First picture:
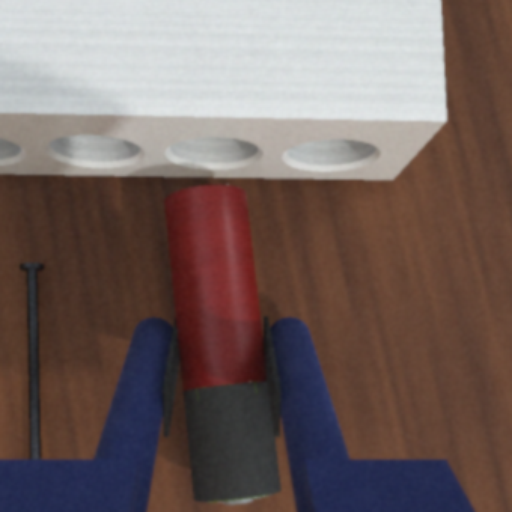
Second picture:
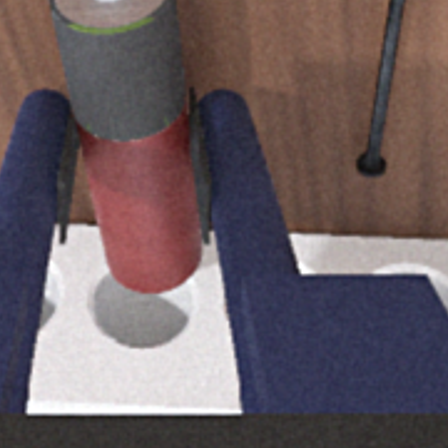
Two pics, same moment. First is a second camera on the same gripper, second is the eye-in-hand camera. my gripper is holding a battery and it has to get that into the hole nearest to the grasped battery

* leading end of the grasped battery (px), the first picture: [205, 196]
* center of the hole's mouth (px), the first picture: [214, 154]
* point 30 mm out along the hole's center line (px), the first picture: [213, 290]
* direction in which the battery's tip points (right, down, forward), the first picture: [-0.11, -0.98, 0.17]
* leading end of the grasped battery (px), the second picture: [154, 253]
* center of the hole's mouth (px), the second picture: [143, 298]
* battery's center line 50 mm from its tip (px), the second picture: [123, 63]
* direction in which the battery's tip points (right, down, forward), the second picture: [0.11, 0.72, 0.68]
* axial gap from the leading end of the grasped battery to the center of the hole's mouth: 8.0 mm
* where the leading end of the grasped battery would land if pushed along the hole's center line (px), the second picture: [153, 278]
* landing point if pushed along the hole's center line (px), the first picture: [205, 161]
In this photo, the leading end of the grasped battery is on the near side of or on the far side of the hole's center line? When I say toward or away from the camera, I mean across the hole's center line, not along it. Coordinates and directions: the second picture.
far side
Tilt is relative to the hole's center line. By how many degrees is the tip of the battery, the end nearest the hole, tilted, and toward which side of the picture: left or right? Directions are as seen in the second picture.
6° to the right
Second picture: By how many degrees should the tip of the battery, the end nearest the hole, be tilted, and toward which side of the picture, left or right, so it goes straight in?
6° to the left
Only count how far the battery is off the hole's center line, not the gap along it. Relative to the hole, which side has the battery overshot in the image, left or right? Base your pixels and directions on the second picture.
Right
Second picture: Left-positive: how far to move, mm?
1.9 mm
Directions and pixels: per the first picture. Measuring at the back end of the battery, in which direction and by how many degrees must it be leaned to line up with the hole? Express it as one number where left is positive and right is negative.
+6°
